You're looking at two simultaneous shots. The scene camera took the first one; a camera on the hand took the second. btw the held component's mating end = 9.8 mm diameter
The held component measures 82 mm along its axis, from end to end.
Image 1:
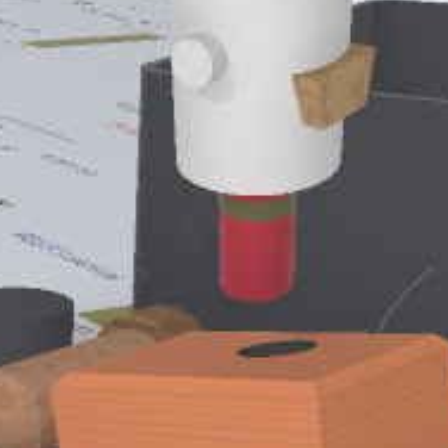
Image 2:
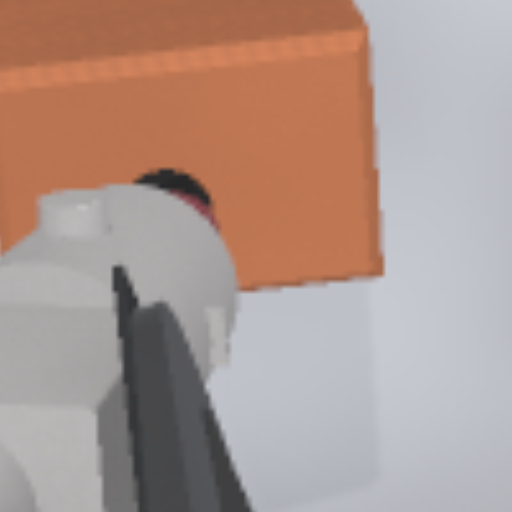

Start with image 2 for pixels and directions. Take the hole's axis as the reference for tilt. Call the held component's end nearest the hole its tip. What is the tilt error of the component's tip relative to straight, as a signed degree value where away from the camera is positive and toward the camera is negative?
+14°
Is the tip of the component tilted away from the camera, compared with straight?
Yes
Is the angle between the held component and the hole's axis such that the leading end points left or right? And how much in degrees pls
16° right
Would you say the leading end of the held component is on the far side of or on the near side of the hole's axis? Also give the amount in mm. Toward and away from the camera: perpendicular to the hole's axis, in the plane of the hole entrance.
1.9 mm to the near side
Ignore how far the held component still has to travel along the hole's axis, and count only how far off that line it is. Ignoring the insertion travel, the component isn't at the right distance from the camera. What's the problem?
It's too close to the camera.
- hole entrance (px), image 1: (277, 348)
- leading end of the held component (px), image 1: (256, 284)
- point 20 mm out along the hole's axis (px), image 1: (261, 202)
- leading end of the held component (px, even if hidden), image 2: (177, 234)
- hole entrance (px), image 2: (165, 213)
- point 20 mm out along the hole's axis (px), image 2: (181, 302)
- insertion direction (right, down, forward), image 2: [-0.01, -0.29, 0.96]
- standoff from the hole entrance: 9.3 mm
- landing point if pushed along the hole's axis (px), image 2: (170, 196)
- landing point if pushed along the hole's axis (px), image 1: (263, 351)
